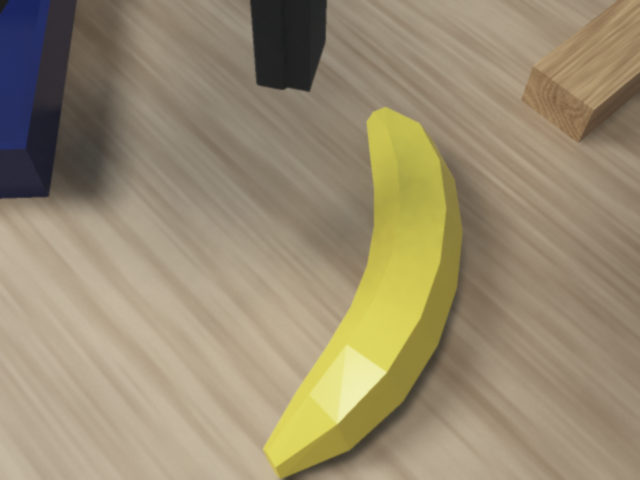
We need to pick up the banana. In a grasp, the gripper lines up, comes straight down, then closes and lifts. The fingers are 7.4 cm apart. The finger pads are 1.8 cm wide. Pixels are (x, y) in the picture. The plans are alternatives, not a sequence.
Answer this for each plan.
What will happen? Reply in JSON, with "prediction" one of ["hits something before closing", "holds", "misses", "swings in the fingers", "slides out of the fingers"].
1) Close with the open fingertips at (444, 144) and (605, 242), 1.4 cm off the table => {"prediction": "hits something before closing"}
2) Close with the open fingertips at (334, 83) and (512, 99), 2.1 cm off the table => {"prediction": "misses"}
